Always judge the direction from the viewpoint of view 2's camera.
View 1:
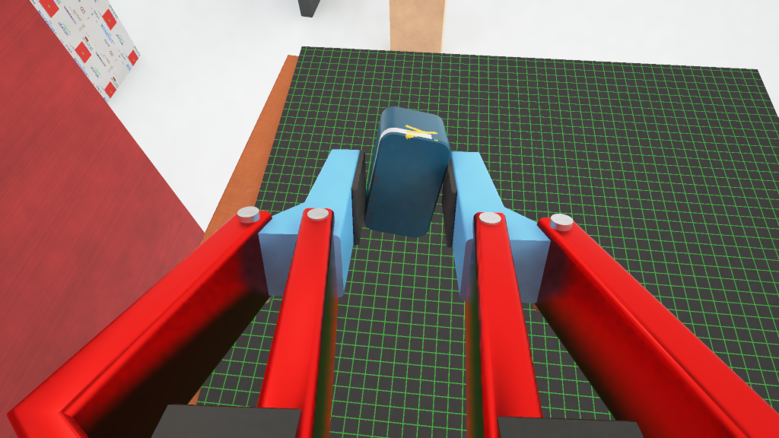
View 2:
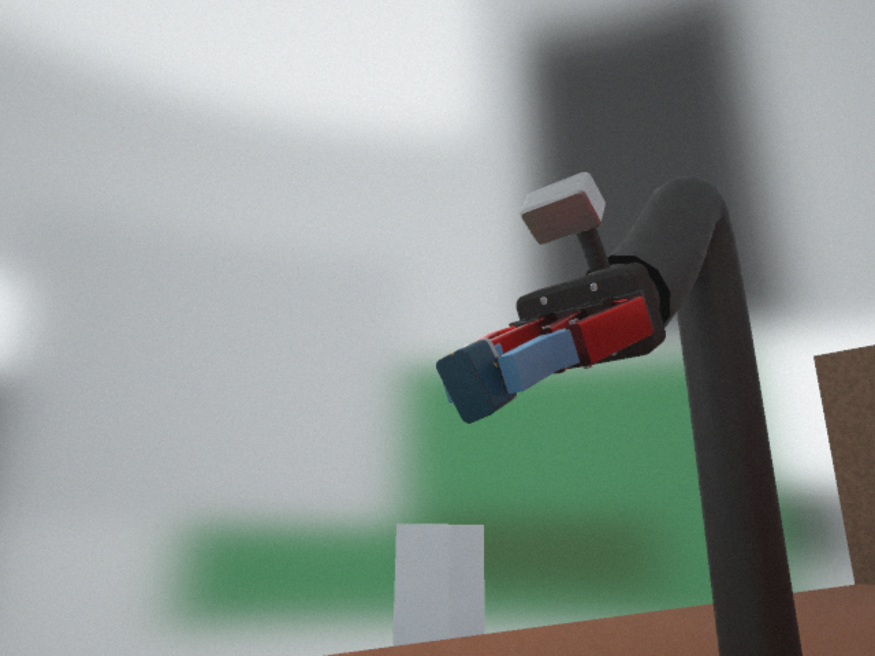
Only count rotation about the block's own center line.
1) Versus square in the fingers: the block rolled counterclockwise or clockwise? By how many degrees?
11.5° counterclockwise
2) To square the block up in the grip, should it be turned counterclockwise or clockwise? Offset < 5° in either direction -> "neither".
Clockwise
